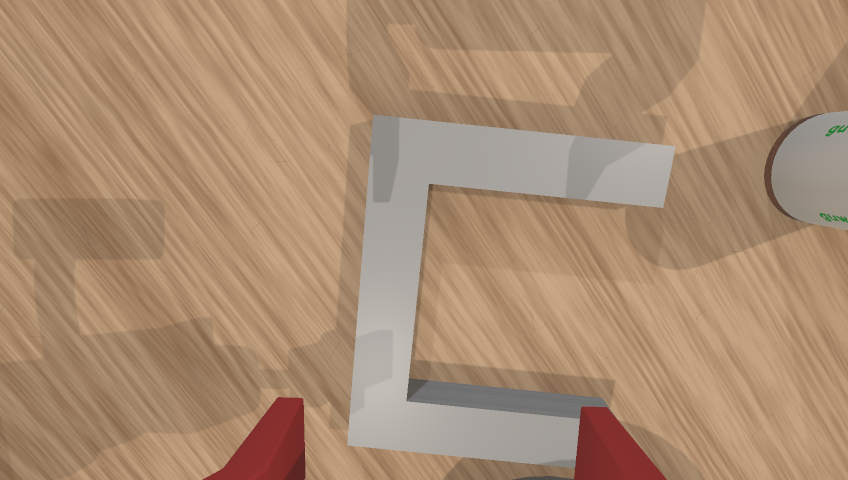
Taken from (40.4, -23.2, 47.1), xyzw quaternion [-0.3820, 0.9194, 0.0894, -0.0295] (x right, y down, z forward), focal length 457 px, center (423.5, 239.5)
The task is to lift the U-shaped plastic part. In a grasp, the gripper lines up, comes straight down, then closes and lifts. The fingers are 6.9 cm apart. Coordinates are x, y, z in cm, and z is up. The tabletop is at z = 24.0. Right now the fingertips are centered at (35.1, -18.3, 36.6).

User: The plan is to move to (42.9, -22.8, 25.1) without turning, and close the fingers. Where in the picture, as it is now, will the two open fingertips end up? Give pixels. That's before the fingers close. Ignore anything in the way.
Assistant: (314, 117) and (462, 121)

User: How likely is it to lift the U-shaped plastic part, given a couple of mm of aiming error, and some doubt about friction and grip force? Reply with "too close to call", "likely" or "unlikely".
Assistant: unlikely
